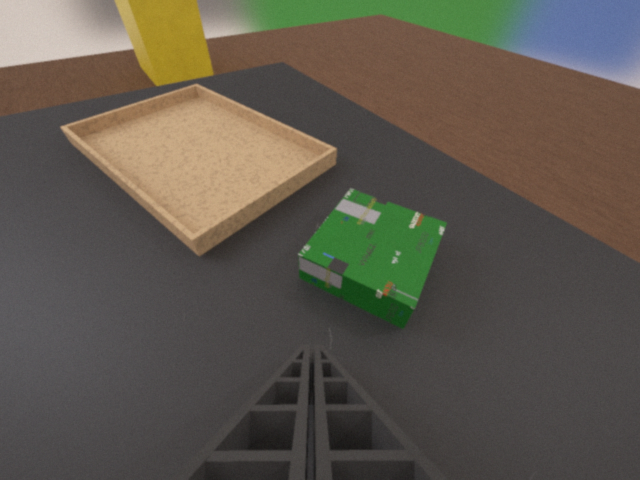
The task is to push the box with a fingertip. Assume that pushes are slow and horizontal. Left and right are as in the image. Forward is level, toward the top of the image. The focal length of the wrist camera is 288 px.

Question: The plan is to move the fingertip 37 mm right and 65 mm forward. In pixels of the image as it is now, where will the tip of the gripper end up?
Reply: (371, 258)

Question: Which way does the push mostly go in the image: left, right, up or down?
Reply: up

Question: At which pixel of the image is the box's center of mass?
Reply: (373, 250)

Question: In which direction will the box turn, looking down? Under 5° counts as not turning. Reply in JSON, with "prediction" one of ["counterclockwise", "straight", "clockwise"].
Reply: {"prediction": "straight"}

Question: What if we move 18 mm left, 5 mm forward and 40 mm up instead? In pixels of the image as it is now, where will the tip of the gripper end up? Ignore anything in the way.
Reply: (267, 312)
